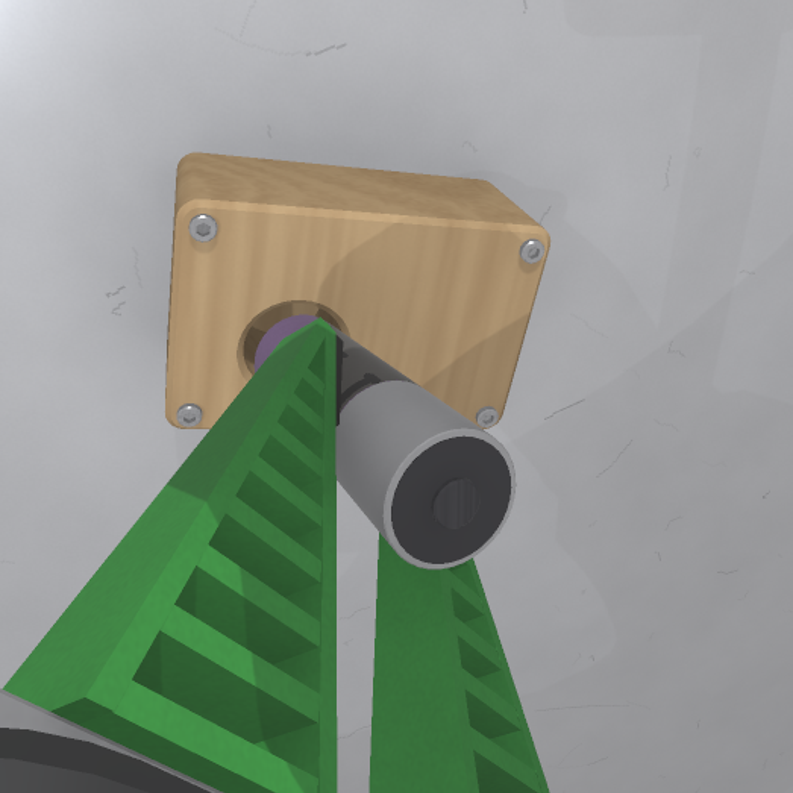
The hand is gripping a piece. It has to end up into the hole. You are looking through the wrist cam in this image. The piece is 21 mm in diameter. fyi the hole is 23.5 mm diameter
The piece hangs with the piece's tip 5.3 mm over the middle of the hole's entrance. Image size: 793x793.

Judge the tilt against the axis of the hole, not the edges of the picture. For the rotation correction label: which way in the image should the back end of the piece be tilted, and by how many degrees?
Left, 13°

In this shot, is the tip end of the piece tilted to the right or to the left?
It's tilted to the left.

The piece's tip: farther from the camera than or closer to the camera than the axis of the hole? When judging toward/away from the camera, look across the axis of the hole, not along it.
closer

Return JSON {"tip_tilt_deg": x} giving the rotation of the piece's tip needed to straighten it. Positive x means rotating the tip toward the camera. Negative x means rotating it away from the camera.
{"tip_tilt_deg": 11}

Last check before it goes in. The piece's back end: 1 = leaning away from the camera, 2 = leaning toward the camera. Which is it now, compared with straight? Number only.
2

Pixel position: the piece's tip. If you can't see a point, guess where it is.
(299, 360)

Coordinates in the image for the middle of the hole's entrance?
(295, 351)

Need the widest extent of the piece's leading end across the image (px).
94

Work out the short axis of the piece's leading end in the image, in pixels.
85

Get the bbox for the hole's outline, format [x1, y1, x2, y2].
[243, 306, 344, 394]

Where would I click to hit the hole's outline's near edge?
(283, 308)

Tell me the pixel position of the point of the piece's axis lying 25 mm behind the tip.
(339, 396)

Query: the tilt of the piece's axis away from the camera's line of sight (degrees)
24

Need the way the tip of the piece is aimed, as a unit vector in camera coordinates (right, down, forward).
[-0.38, -0.20, 0.90]

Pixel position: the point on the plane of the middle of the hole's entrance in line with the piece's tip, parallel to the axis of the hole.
(296, 348)

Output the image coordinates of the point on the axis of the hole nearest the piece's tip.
(298, 363)
